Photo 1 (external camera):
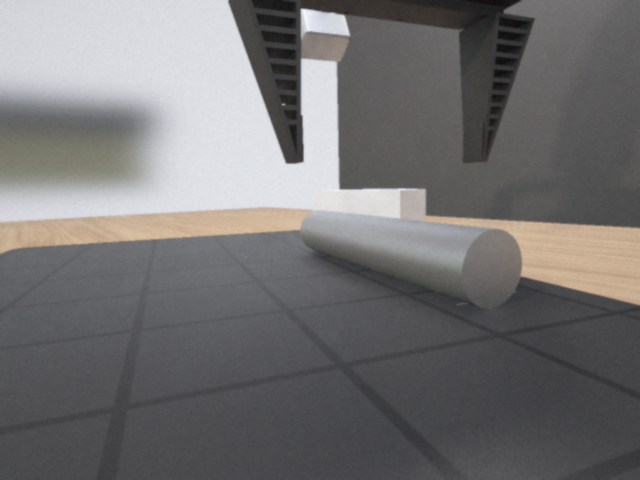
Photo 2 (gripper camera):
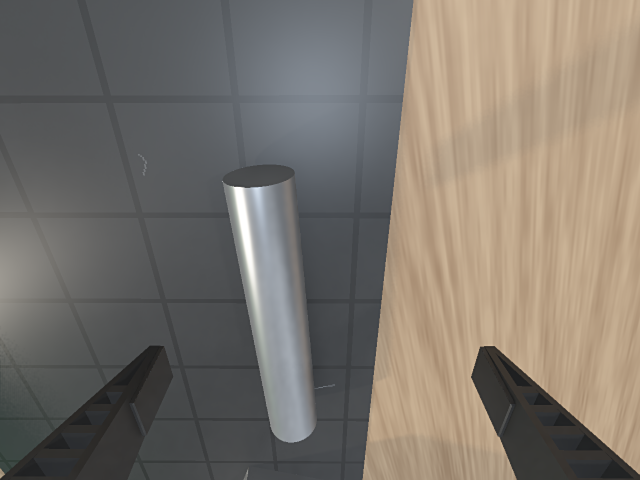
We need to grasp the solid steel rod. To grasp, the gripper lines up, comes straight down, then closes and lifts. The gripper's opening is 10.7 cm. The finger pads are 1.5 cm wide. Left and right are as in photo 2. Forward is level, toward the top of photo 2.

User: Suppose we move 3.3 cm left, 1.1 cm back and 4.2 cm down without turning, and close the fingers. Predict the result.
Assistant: It's held firmly, and lifts cleanly.

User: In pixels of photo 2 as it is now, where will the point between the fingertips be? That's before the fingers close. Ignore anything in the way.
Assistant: (251, 308)

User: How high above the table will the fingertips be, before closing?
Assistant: 1.2 cm
